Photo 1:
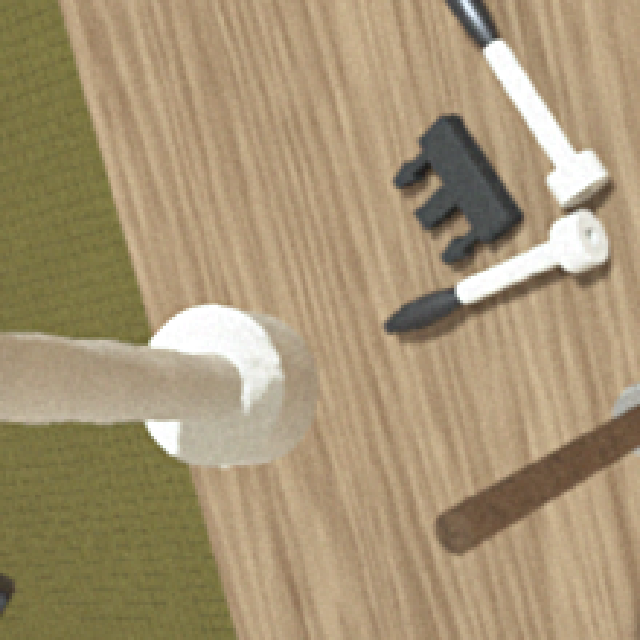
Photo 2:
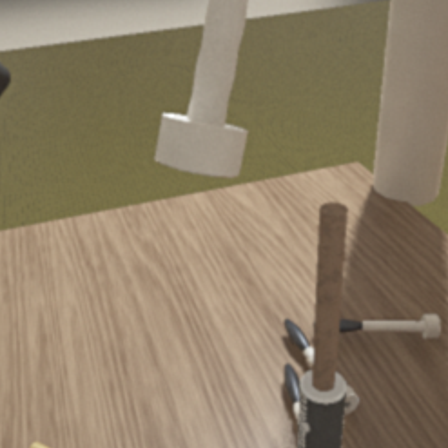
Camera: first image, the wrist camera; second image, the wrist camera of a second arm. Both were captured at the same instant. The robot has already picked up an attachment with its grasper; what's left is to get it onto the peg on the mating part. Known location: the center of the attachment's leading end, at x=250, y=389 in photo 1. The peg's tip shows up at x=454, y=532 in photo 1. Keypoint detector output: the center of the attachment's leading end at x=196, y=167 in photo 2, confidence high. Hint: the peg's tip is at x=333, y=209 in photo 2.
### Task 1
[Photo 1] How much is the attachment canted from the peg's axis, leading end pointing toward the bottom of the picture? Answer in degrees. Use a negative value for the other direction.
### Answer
7.9
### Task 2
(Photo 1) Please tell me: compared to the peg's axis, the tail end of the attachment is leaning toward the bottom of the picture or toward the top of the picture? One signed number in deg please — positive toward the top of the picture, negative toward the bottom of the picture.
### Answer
7.9
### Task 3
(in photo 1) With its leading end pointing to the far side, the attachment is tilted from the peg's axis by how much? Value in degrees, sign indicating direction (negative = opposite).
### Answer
21.9
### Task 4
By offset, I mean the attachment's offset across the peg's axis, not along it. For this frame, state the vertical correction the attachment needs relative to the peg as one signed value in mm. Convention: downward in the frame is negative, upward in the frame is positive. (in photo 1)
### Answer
-23.8 mm
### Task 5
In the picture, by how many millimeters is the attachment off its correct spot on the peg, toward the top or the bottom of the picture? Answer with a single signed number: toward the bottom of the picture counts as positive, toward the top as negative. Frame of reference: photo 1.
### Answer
-23.8 mm
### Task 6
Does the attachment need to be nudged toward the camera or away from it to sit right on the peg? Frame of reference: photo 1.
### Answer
Toward it
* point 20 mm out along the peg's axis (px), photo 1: x=335, y=601
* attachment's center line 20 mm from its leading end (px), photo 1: x=155, y=384
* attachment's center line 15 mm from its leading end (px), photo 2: x=211, y=92
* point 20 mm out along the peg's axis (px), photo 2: x=339, y=105
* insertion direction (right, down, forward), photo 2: [0.06, 0.84, 0.54]
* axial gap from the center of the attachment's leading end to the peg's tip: 3.8 mm
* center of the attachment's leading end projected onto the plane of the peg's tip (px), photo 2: x=198, y=184
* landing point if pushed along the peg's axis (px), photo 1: x=274, y=380
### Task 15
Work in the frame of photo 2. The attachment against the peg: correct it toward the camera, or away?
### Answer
toward the camera
